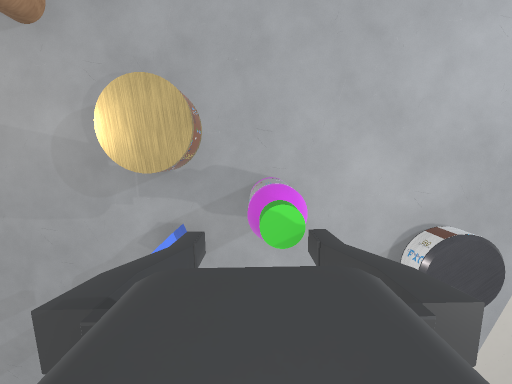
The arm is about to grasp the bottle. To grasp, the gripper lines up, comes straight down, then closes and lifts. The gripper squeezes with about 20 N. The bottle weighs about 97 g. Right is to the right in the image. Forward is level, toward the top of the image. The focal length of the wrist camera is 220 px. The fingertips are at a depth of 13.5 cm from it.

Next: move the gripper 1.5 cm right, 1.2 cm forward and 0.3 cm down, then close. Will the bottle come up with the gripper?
Yes
